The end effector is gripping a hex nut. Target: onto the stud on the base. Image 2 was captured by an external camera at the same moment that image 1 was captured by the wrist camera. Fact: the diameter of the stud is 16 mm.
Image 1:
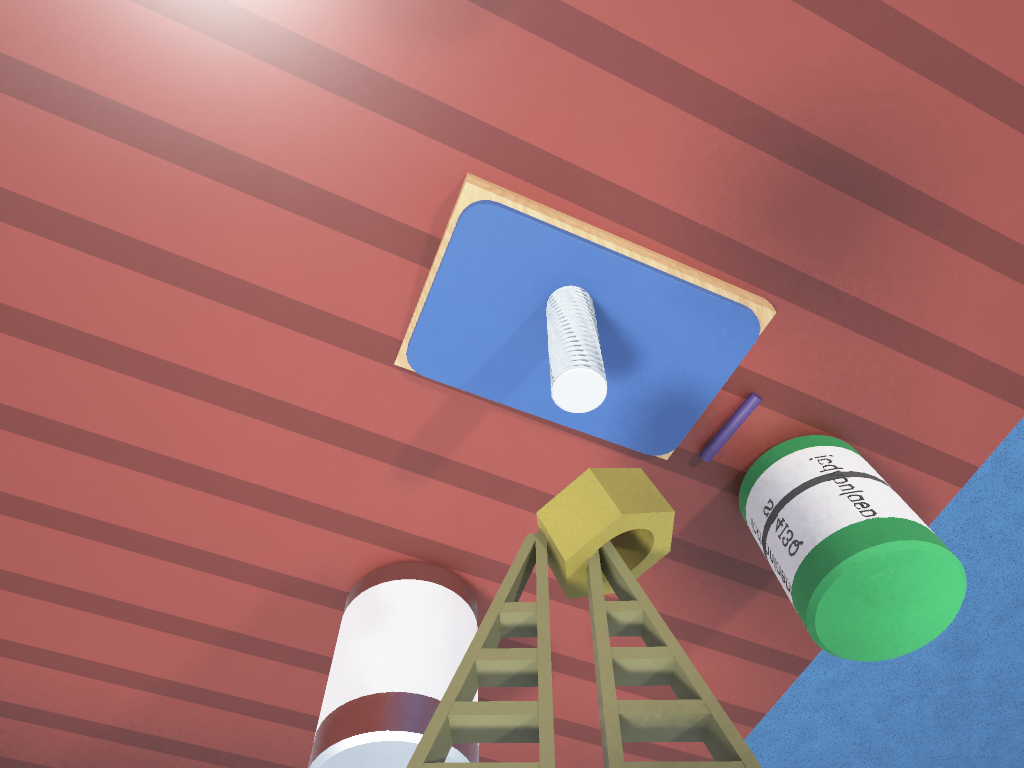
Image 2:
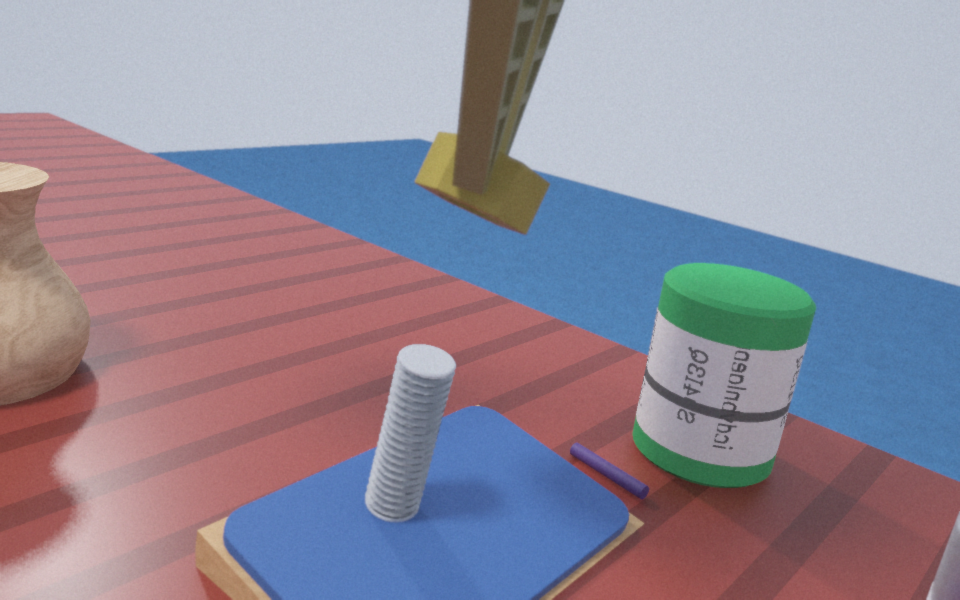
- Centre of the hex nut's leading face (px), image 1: (589, 509)
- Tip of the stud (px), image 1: (579, 392)
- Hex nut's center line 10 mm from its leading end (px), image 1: (612, 543)
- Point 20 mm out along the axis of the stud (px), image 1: (584, 438)
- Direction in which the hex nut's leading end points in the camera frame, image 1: [-0.41, -0.59, 0.69]
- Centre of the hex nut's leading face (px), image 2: (469, 209)
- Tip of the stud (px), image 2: (427, 359)
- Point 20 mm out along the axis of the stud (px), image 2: (444, 292)
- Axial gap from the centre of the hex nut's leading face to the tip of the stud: 43 mm
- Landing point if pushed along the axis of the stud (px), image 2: (431, 361)
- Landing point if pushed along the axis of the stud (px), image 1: (577, 395)
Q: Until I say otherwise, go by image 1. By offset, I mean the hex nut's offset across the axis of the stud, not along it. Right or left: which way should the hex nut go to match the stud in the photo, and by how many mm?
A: Right, 1 mm
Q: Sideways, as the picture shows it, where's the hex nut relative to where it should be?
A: Too far left
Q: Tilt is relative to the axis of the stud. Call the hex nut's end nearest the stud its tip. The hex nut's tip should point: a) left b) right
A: b
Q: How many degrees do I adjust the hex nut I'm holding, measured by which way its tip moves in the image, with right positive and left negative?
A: 23.7°
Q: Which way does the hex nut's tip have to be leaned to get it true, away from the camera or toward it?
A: Away
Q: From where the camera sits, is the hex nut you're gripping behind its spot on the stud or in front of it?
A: Behind
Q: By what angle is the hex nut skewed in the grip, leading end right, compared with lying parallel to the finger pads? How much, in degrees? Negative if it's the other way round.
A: -24.6
